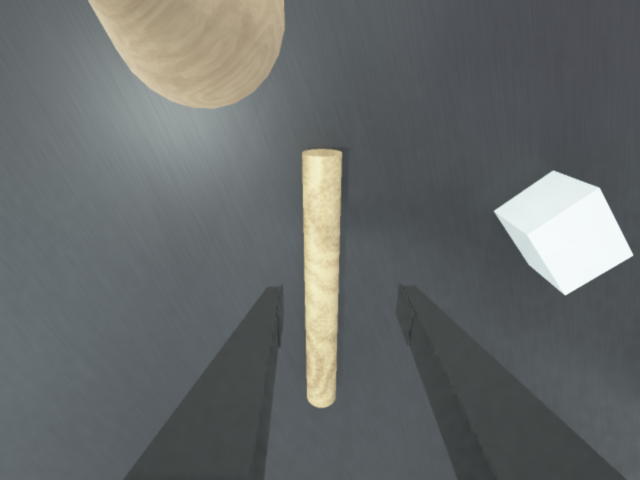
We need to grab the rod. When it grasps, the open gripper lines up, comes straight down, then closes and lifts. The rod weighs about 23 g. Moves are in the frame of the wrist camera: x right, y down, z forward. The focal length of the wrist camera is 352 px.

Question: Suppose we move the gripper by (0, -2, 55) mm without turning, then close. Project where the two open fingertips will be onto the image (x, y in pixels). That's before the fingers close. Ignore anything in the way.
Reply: (295, 277) and (373, 276)

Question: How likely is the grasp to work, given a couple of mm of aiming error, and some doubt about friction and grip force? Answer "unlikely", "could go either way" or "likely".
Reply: unlikely
